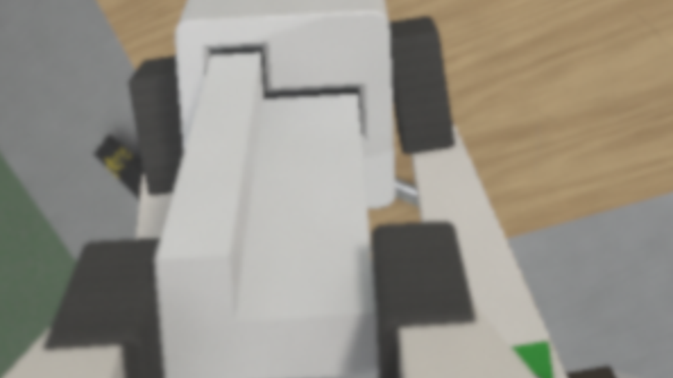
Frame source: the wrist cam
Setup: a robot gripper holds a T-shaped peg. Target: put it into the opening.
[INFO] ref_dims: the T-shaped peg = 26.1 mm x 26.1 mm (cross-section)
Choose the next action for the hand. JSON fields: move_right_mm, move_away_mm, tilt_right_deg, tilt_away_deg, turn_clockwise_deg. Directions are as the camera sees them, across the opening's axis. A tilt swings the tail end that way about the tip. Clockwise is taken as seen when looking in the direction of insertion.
{"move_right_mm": 0.0, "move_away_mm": 0.0, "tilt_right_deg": 0, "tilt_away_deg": 0, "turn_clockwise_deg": 0}

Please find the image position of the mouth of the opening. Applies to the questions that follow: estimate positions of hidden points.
(287, 116)

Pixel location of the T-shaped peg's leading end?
(287, 119)

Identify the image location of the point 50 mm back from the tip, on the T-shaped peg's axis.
(277, 249)

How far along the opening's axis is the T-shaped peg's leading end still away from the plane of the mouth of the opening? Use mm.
1.6 mm

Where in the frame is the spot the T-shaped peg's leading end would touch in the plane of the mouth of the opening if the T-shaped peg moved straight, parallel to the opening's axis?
(287, 116)
